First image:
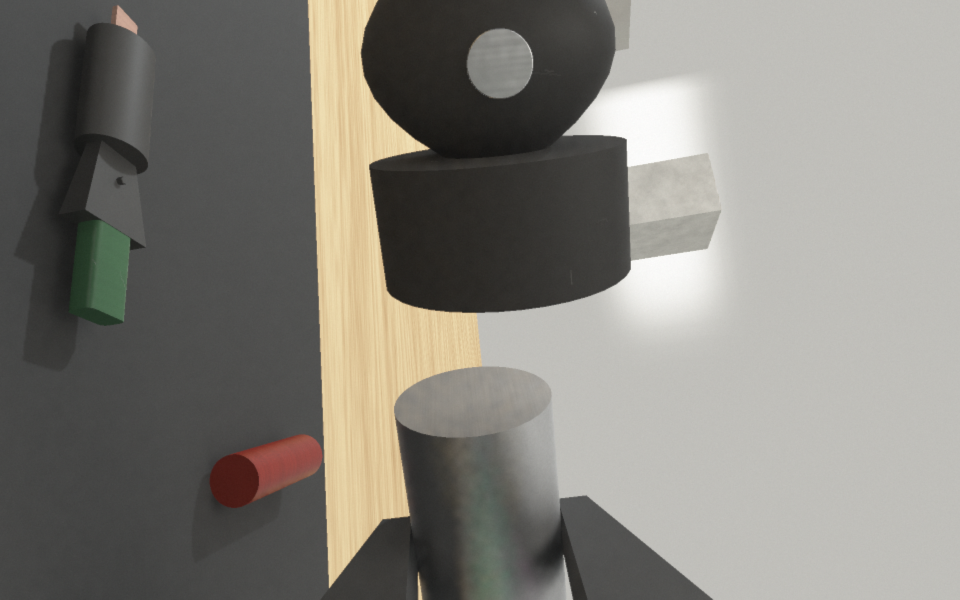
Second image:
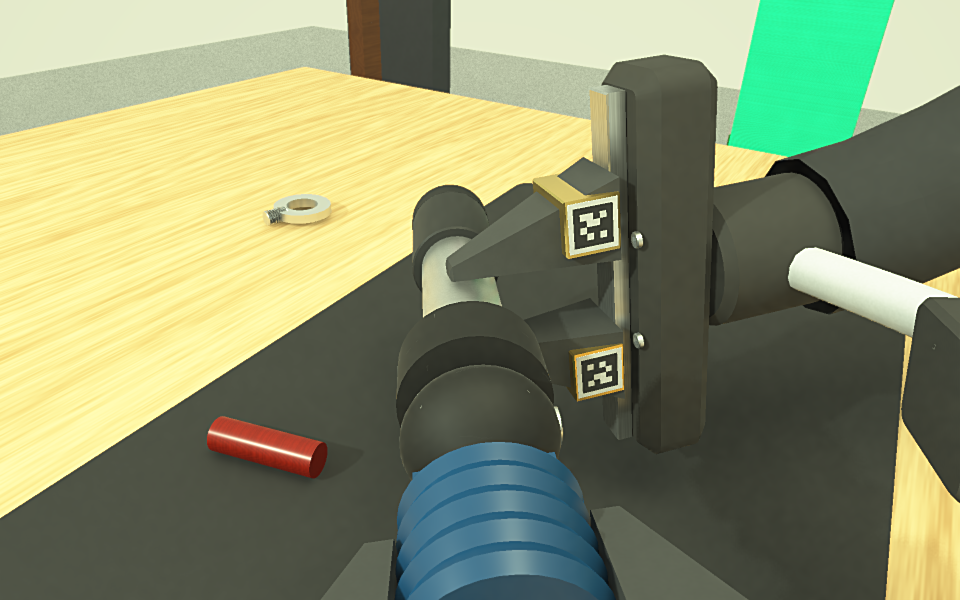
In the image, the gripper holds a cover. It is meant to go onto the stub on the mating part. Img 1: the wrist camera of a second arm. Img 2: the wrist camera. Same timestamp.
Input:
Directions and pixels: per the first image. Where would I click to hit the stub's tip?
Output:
(472, 398)
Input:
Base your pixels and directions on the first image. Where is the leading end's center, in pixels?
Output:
(507, 273)
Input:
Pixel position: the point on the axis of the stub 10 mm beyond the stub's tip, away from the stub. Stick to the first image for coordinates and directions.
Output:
(465, 337)
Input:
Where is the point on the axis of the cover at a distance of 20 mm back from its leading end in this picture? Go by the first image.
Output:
(494, 132)
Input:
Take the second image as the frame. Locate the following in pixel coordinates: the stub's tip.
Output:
(467, 351)
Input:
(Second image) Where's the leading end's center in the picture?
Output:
(470, 365)
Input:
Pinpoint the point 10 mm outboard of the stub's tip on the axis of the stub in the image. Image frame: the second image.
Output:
(470, 370)
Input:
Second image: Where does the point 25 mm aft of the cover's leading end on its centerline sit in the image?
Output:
(478, 425)
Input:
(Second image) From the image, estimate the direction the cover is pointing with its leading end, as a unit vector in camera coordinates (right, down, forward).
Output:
[-0.08, -0.43, 0.90]
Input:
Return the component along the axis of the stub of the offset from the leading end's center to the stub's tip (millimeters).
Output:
19.1
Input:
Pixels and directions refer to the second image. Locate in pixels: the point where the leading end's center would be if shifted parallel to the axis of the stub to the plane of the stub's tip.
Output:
(464, 328)
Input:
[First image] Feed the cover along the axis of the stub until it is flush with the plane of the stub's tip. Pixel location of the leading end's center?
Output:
(518, 393)
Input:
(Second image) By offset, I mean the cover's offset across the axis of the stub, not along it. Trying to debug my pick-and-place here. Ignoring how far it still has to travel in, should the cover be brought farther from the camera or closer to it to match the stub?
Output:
Farther
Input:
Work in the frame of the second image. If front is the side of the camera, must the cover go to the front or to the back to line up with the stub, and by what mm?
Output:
To the back, 7.0 mm.
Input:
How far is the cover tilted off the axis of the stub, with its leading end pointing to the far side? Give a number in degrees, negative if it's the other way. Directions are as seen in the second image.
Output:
0
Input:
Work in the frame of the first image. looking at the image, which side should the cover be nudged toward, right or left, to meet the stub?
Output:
left
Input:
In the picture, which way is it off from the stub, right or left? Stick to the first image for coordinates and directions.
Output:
right
